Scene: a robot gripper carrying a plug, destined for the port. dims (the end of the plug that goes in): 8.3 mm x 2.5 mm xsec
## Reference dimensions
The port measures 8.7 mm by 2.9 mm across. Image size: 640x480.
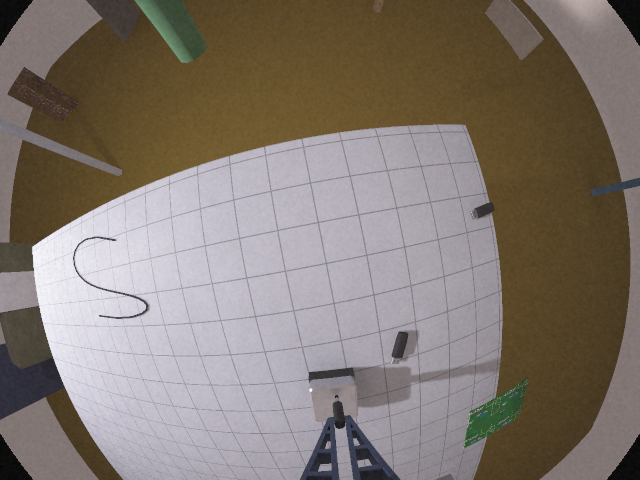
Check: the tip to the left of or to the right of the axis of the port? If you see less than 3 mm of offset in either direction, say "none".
none
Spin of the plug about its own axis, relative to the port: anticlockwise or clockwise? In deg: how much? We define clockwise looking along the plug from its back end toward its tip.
Hard to tell from this view: somewhere between 17° clockwise and 14° anticlockwise. A closer look or another angle would help.
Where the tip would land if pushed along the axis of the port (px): (336, 397)
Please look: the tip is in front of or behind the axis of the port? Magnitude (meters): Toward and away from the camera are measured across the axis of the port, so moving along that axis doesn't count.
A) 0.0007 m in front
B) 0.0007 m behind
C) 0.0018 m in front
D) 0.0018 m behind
C
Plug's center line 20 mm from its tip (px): (338, 415)
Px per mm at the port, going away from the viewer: 0.9
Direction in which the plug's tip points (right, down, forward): [0.00, 0.12, 0.99]
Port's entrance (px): (336, 399)
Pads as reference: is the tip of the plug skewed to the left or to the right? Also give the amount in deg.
0°
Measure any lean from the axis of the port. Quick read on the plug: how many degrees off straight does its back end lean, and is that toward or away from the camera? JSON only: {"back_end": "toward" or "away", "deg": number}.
{"back_end": "toward", "deg": 5}
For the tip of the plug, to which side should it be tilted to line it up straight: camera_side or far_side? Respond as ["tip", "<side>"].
["tip", "camera_side"]
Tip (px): (337, 401)
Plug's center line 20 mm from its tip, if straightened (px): (338, 416)
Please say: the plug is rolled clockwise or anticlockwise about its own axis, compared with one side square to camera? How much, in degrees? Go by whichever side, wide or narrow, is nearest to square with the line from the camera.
Hard to tell from this view: probably between 17° clockwise and 14° anticlockwise. I'd look again from closer, or from another side.
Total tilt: 5°
